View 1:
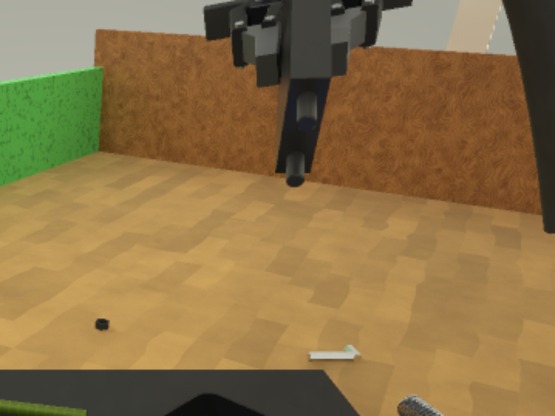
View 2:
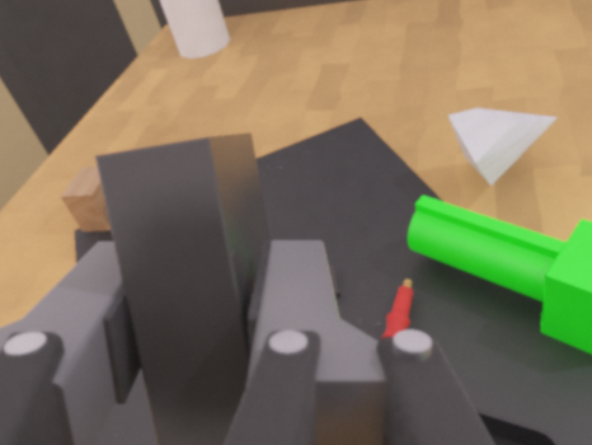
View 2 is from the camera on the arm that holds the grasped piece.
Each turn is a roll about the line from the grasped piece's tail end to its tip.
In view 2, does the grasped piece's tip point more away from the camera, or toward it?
Away
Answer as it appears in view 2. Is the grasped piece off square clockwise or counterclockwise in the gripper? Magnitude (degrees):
Counterclockwise, 9°
